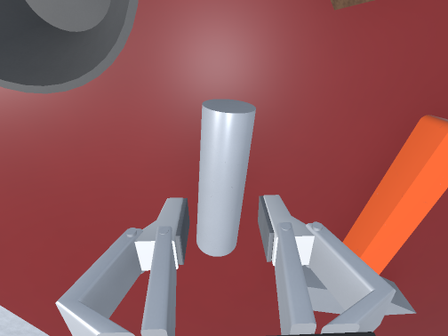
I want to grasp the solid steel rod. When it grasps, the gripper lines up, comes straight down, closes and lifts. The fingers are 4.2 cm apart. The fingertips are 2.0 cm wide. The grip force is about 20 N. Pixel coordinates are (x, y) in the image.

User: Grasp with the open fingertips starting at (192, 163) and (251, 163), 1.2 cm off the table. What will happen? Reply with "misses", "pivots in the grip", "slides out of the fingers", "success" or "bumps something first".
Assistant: success
